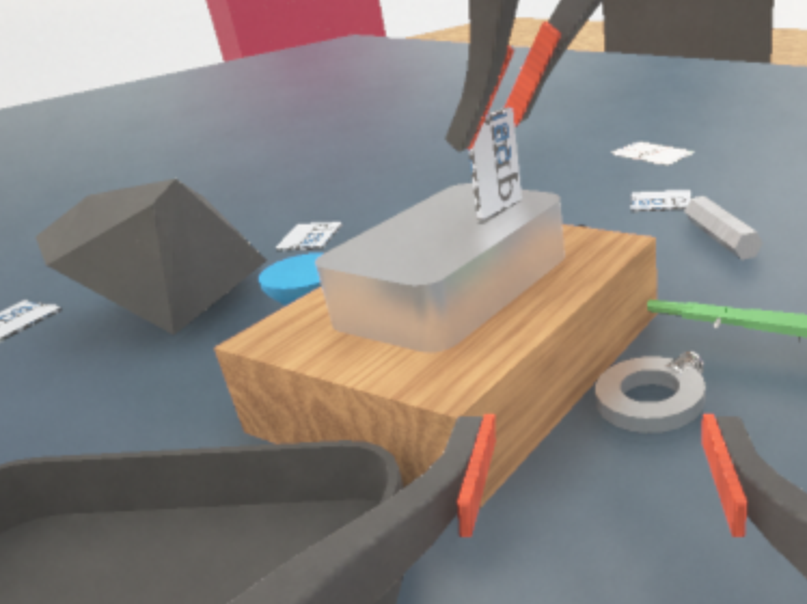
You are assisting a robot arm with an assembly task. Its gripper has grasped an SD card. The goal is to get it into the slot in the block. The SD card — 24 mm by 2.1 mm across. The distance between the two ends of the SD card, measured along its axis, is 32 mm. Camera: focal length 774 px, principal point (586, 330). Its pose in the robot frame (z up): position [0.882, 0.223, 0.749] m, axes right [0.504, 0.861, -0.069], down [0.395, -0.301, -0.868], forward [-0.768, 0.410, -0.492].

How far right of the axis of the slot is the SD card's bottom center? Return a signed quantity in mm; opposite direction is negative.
0.0
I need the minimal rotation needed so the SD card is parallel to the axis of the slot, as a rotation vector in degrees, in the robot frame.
[2, 3, 0]
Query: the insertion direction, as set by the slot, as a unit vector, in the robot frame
[0.00, 0.00, -1.00]
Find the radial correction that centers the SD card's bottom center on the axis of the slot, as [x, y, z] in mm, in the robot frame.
[-0.4, 0.1, 0.0]
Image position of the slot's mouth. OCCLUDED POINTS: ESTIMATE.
(500, 210)
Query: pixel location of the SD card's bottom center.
(500, 209)
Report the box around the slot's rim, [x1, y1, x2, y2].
[476, 198, 523, 224]
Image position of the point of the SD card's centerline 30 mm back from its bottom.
(490, 120)
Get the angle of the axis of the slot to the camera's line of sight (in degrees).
70°
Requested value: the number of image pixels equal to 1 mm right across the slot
2.9
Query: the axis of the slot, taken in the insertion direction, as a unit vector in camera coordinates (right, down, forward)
[0.07, 0.87, 0.49]
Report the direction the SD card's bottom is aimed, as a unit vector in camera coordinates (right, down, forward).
[0.06, 0.90, 0.44]
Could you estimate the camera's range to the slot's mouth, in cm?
27.1 cm
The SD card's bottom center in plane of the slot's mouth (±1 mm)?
Yes
